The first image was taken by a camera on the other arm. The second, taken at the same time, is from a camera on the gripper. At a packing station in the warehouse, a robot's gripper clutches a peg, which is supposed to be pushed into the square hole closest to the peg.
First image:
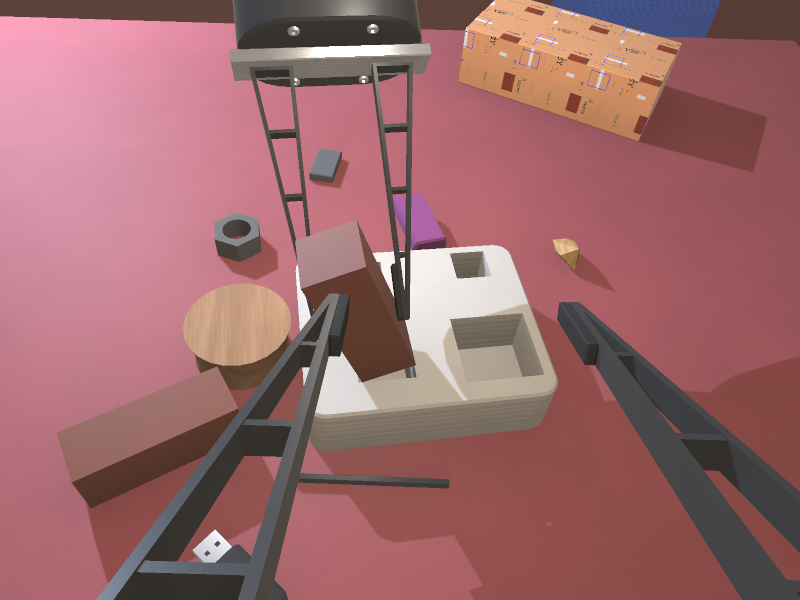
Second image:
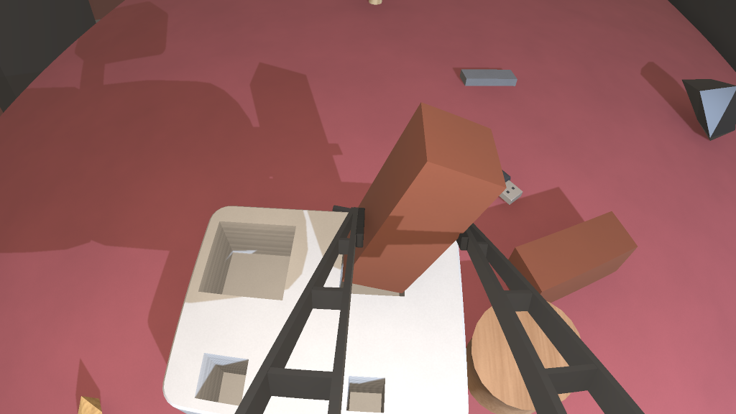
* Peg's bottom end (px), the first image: (384, 351)
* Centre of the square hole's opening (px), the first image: (383, 356)
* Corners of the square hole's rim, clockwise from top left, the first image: (352, 336), (407, 331), (416, 377), (358, 382)
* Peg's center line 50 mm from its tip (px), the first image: (348, 287)
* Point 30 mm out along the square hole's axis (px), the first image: (386, 316)
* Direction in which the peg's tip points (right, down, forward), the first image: [0.28, 0.58, 0.77]
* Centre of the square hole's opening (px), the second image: (373, 266)
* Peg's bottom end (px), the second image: (373, 260)
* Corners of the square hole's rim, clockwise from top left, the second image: (344, 238), (404, 242), (404, 296), (338, 292)
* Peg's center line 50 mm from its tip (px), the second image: (429, 187)
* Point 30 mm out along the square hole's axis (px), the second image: (375, 225)
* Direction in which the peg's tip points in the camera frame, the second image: [-0.37, 0.57, 0.74]
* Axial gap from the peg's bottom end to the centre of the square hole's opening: 4.7 mm
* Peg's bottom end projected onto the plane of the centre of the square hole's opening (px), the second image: (373, 265)
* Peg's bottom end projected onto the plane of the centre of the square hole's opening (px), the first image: (383, 356)
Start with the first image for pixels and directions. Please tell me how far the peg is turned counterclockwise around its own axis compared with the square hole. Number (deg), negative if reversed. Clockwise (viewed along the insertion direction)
1.5
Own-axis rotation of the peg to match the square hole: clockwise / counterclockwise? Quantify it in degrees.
Clockwise, 1.5°
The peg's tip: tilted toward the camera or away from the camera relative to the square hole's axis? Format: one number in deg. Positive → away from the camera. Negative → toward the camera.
4.4
